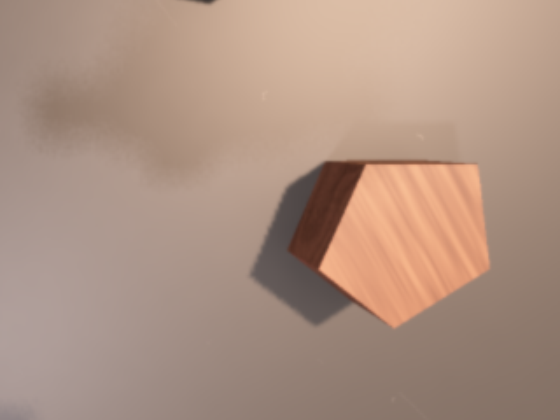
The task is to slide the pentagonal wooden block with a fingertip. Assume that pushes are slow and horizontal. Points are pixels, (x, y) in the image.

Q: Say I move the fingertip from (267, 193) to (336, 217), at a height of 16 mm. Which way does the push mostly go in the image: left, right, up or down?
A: right

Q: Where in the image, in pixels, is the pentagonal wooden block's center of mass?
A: (384, 233)

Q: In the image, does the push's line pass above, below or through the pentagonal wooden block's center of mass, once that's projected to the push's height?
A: Through it

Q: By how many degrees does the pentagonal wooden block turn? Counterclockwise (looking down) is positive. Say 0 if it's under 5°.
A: 0
